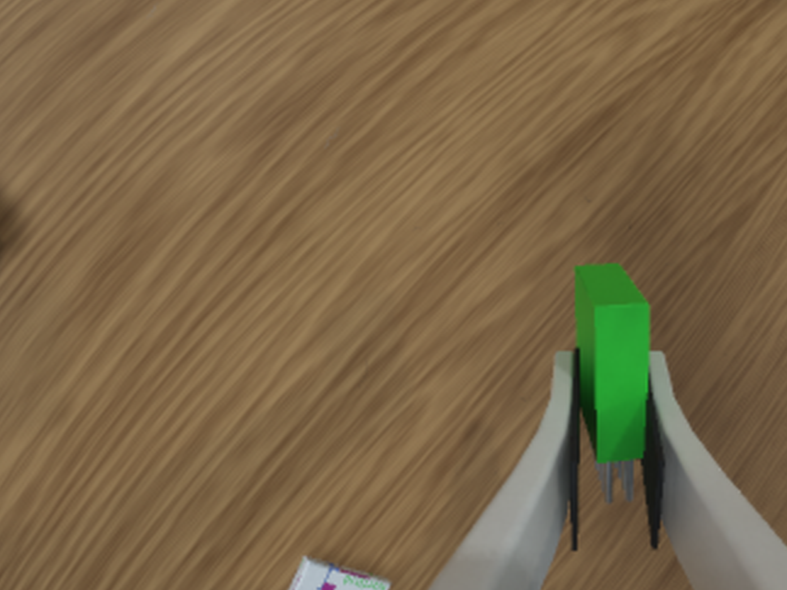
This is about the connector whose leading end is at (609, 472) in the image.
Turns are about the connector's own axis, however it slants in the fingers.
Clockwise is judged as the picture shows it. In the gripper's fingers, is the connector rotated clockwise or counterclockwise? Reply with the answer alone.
Counterclockwise
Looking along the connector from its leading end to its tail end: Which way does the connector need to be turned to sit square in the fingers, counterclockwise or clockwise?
Counterclockwise
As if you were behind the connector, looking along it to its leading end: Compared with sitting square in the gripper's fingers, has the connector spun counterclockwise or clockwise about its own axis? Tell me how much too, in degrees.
Counterclockwise, 9 degrees
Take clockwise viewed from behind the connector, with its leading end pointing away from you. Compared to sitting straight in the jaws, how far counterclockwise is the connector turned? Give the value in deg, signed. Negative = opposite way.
9
